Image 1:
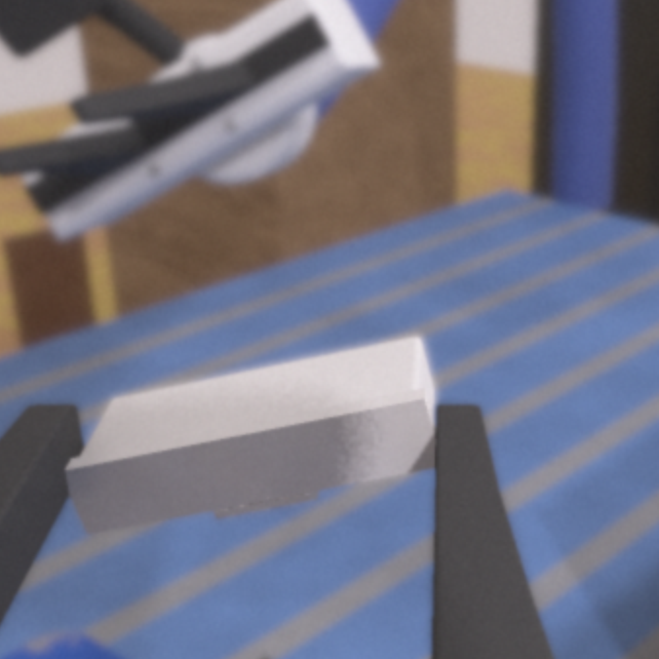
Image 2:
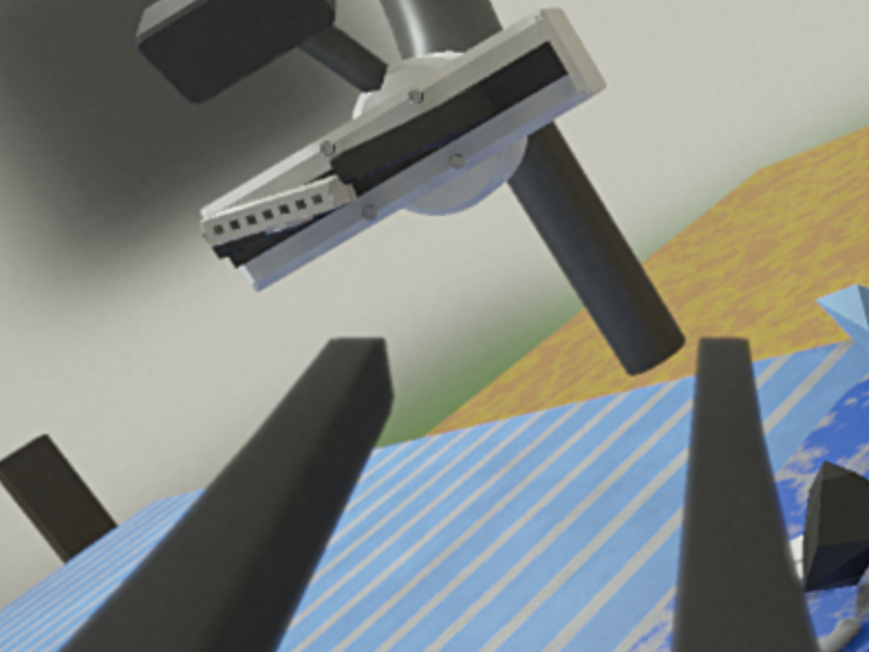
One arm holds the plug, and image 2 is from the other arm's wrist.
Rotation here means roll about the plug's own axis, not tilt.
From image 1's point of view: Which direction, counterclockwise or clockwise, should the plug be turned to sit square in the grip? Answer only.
Clockwise

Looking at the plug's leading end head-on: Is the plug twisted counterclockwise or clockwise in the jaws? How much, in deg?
Clockwise, 13°

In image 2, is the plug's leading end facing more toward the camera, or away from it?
Toward

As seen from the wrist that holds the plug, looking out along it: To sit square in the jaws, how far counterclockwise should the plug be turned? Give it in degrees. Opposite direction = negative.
-13

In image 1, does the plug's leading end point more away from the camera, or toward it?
Away
